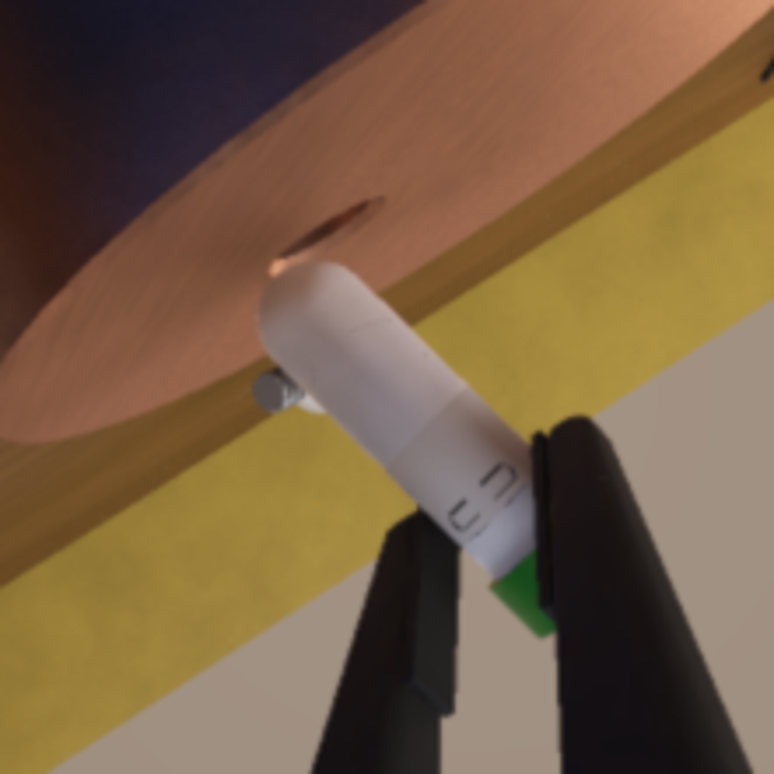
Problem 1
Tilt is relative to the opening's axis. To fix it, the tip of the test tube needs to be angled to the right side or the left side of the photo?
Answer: It needs to be angled to the right side.
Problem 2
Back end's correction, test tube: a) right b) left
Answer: b
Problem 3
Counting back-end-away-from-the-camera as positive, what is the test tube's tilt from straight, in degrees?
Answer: -3 degrees
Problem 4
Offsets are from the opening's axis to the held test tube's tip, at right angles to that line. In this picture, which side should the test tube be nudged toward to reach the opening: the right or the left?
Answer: It should be nudged toward the right.
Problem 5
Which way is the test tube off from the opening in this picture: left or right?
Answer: left
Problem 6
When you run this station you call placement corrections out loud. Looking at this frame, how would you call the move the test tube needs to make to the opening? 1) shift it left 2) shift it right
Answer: 2
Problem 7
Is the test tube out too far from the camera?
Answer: No
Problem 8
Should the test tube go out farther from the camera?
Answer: Yes
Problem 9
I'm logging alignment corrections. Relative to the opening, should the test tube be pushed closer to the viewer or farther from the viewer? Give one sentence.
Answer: It should be pushed farther from the viewer.
